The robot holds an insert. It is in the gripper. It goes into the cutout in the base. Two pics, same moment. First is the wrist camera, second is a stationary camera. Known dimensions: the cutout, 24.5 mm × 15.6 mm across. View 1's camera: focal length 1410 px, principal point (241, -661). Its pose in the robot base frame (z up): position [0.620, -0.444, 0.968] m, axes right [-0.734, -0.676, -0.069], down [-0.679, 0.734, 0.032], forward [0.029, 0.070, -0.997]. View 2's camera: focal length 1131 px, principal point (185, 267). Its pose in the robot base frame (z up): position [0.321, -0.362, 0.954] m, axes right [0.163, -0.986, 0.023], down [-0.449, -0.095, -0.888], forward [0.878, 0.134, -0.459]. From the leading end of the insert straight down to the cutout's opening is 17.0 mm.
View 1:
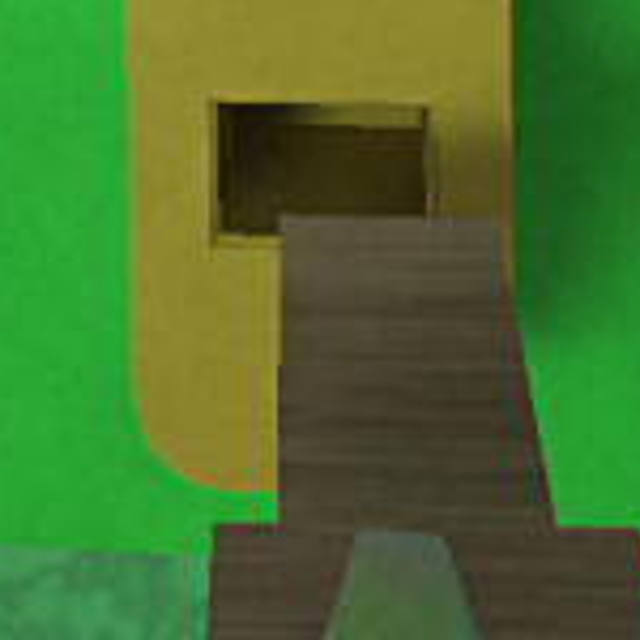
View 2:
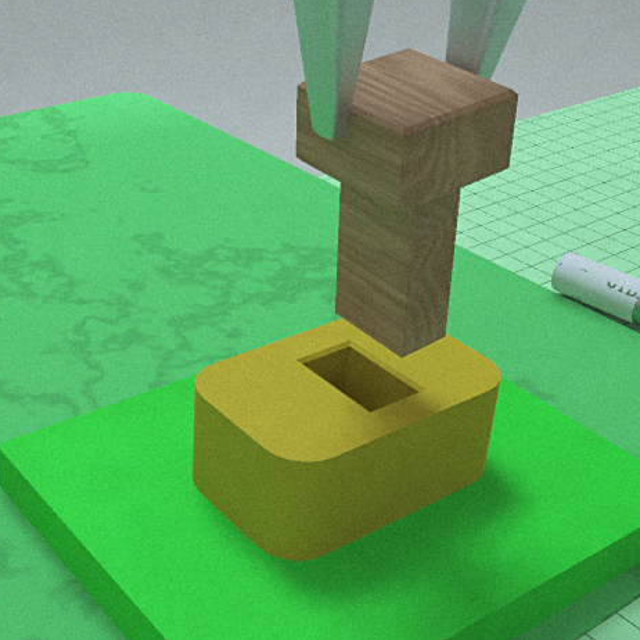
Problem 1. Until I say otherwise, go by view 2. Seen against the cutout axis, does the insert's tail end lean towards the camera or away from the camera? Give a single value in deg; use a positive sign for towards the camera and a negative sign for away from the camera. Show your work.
If it were straight, the insert would be seen about 61° from end-on
It's seen about 55° from end-on
Its tail end leans 61 - 55 = 6° towards the camera, so its leading end points away from the camera
So: 6
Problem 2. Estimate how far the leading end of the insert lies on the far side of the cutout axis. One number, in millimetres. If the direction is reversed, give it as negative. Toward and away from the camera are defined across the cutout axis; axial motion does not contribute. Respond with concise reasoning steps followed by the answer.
View 2: leading end at (389, 324), cutout at (359, 374)
View 1: leading end at (389, 275), cutout at (323, 176)
Let g be the gap along the axis, d the offset away from view 2's camera, and s the offset to the right in view 2
s ≈ 5.4 mm
In view 2 it looks 12.0 mm out along the axis: 0.85 g + 0.53 d - 0.01 s = 12.0
In view 1 it looks 8.4 mm out along the axis: 0.53 g - 0.59 d - 0.61 s = 8.4
Solving: g = 17.0 mm, d = -4.5 mm
So: -4.5
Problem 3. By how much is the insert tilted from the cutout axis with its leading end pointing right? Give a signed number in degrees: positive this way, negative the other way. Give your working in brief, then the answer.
Leading end at (389, 324)
50 mm back along its center line: (403, 122)
If it were straight, that would be at (414, 115)
The difference has a component of 10.4 px left
At about 4.94 px/mm, that's 10.4 / 4.94 = 2.1 mm
Its tail end leans asin(2.1 / 50) = 2° that way, so its leading end points right
So: 2
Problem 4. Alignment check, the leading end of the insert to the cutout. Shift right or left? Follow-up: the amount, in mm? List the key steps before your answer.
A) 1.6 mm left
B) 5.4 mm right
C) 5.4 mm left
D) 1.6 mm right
Leading end at (389, 324), cutout at (359, 374)
Gap along the axis ≈ 17.0 mm
Pushed straight in, it lands at (381, 387)
Its miss has a component of 23.1 px right
Scale that way ≈ 4.29 px/mm
Offset = 23.1 / 4.29 = 5.4 mm
So: C
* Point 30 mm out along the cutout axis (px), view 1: (319, 375)
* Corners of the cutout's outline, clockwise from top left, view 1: (216, 106), (429, 111), (431, 246), (218, 240)
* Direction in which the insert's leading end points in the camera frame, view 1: [0.04, -0.13, 0.99]
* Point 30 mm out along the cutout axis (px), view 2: (372, 262)
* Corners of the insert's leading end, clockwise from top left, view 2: (334, 312), (377, 293), (445, 336), (401, 358)
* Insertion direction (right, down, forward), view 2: [-0.02, 0.89, 0.46]
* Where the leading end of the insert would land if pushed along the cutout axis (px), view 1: (383, 173)
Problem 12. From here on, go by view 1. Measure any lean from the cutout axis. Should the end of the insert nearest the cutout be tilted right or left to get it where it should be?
right
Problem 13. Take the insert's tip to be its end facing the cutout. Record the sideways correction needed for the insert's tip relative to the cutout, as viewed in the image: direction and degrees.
Right, 2°
